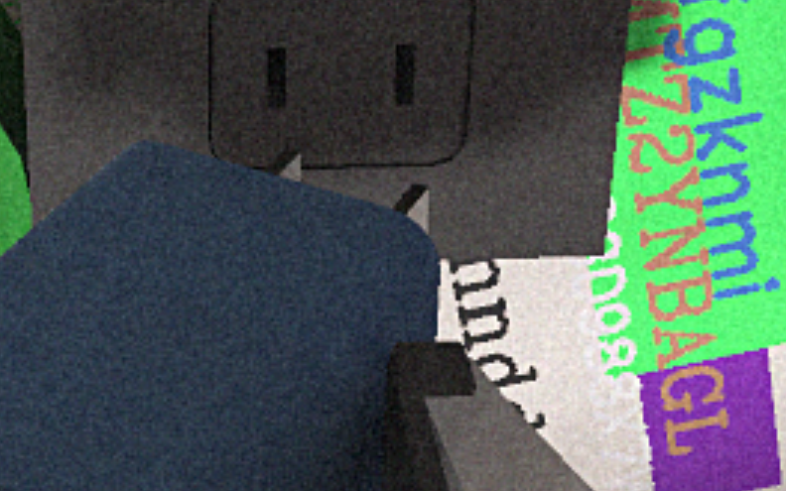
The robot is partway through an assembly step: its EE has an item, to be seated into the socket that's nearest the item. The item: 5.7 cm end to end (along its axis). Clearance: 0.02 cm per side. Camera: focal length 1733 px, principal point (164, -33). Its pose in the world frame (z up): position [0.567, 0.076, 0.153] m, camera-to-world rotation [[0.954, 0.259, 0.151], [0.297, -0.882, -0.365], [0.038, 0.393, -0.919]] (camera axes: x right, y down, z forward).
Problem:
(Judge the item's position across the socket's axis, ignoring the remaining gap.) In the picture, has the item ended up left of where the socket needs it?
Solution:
Yes

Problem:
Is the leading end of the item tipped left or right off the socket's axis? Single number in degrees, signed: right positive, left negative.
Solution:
+32

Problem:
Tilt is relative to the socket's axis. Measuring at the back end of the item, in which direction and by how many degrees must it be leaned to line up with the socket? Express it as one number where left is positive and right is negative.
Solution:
-32°

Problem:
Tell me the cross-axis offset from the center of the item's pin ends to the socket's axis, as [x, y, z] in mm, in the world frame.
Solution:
[-1.4, 4.8, 0.0]

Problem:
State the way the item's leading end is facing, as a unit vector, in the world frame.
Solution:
[0.50, 0.19, -0.84]

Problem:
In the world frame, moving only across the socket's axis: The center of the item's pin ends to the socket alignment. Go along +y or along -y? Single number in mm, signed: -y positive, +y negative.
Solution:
-4.8
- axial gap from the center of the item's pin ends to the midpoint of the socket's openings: 14.1 mm
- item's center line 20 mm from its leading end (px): (256, 308)
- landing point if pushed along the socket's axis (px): (337, 121)
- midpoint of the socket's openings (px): (340, 76)
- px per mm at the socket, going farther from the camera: 9.0

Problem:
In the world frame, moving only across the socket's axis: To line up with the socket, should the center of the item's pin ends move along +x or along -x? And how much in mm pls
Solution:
1.4 mm -x
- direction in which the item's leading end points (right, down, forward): [0.50, -0.37, 0.78]

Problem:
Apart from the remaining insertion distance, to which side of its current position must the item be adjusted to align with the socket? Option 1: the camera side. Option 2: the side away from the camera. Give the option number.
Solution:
1

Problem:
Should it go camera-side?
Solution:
Yes.
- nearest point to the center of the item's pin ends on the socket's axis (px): (361, 146)
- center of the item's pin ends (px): (357, 194)

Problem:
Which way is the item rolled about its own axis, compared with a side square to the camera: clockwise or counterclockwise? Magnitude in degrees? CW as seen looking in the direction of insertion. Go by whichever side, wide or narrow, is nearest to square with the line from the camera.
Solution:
32° counterclockwise
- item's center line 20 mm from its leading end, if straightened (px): (391, 320)
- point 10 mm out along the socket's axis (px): (354, 125)
